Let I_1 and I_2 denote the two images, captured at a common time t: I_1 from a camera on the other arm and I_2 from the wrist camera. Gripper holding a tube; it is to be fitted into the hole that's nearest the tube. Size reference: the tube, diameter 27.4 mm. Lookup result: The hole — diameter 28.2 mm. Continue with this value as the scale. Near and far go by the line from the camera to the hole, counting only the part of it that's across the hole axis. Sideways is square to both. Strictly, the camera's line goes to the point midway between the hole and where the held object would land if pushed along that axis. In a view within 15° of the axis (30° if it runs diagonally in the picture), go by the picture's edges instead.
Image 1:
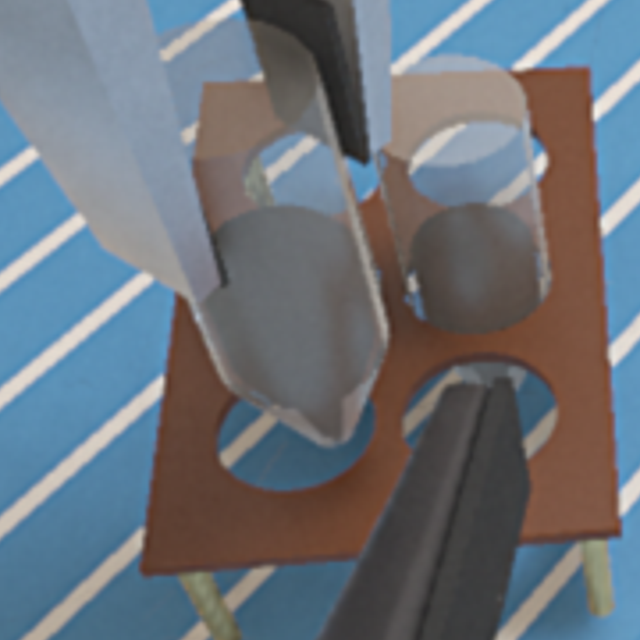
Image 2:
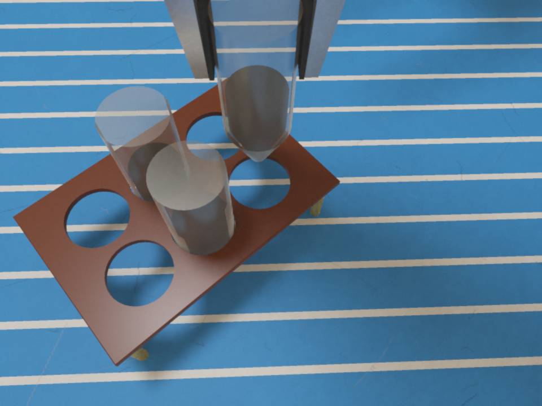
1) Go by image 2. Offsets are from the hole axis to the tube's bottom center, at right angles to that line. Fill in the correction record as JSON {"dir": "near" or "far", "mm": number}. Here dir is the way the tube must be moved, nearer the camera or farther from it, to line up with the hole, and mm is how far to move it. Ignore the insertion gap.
{"dir": "near", "mm": 10}
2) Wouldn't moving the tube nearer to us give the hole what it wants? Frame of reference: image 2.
Yes
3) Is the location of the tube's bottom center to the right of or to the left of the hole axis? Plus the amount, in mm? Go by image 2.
0 mm
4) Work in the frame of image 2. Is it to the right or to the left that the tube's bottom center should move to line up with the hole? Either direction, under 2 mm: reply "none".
none
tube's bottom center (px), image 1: [332, 430]
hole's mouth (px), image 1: [295, 425]
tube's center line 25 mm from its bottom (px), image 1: [301, 341]
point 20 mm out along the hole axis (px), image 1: [269, 355]
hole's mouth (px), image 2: [259, 180]
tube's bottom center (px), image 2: [258, 155]
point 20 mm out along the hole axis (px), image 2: [259, 157]
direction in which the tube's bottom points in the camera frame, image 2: [-0.02, 0.43, 0.90]
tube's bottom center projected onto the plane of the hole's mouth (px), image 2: [258, 161]
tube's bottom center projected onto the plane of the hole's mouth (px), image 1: [339, 449]
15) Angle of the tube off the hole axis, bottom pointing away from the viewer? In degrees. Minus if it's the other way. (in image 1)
0
